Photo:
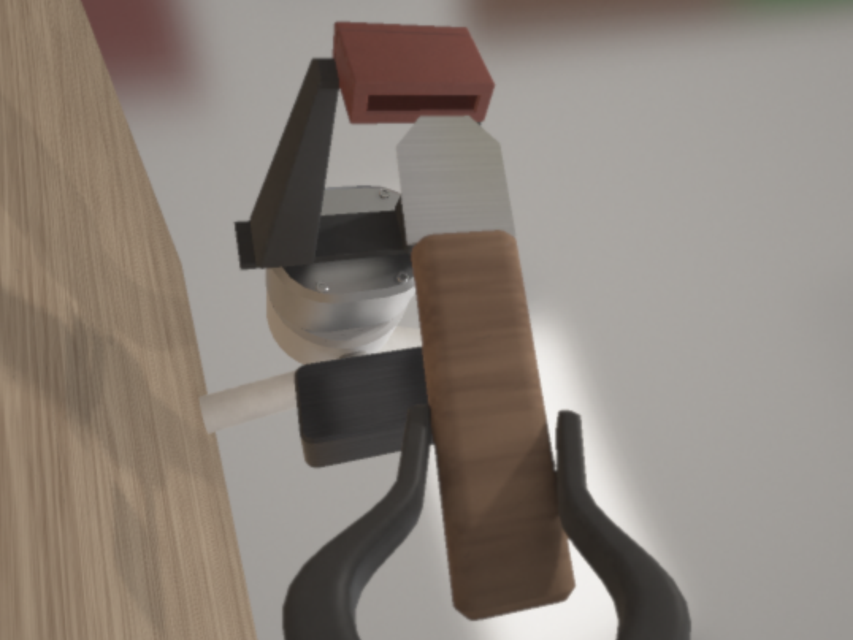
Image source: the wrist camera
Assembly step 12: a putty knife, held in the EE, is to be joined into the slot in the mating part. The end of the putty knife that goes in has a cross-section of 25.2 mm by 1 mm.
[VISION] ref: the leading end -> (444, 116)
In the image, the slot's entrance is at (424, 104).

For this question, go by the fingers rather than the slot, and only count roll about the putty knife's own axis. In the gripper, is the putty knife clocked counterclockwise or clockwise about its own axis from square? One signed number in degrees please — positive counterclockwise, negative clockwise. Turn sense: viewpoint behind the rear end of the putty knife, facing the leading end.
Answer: -12
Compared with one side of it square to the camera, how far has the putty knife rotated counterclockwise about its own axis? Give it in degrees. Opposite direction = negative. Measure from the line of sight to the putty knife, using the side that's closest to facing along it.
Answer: -12
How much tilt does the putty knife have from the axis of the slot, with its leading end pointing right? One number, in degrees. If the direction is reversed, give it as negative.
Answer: 12
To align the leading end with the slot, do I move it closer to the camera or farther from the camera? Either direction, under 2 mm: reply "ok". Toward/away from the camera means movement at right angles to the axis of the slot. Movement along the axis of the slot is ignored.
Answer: Farther
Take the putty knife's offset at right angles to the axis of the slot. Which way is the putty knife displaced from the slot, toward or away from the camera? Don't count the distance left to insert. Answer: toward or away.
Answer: toward
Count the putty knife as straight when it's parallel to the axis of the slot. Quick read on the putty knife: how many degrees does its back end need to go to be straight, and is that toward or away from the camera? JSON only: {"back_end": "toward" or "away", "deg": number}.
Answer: {"back_end": "toward", "deg": 13}
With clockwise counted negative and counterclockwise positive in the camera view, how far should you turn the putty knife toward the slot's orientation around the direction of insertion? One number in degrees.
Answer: -7°
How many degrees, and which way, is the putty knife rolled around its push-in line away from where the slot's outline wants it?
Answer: 7° counterclockwise.
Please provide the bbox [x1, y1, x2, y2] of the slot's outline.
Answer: [366, 96, 478, 112]
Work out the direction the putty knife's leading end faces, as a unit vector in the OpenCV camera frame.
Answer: [-0.15, -0.94, 0.29]
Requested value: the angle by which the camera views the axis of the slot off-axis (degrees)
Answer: 43
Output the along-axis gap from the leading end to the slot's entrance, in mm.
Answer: 11.1
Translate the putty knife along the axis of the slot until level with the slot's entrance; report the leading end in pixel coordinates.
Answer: (432, 87)
